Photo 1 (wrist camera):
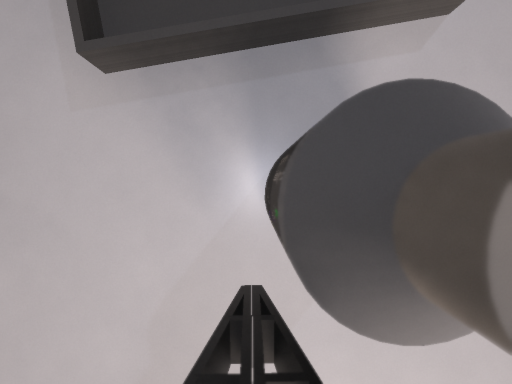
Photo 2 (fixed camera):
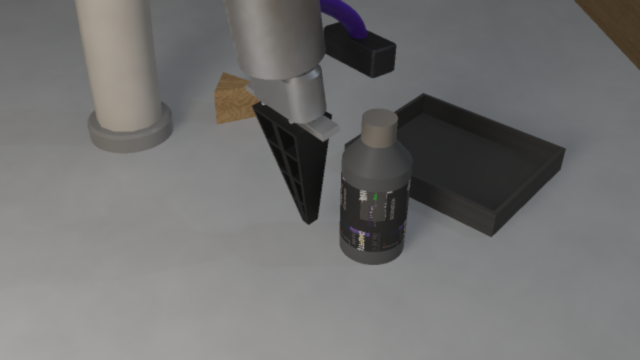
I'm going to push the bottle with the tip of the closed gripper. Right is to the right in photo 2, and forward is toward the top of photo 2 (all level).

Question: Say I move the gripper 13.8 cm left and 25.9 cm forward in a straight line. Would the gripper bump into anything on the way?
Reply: Yes
